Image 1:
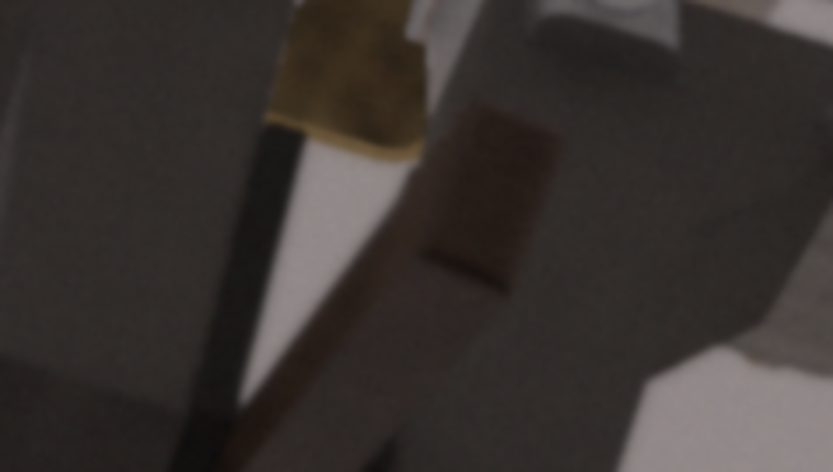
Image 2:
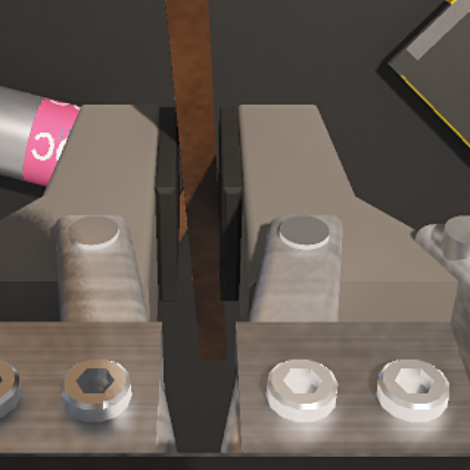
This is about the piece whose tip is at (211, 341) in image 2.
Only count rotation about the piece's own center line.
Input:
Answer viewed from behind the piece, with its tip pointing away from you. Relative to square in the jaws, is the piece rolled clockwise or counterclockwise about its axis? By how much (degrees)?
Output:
5° counterclockwise

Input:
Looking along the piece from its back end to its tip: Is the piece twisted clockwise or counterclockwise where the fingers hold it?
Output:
Counterclockwise

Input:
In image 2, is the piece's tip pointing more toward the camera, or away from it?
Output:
Away

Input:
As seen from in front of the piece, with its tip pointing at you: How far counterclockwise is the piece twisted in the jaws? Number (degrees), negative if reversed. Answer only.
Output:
-5
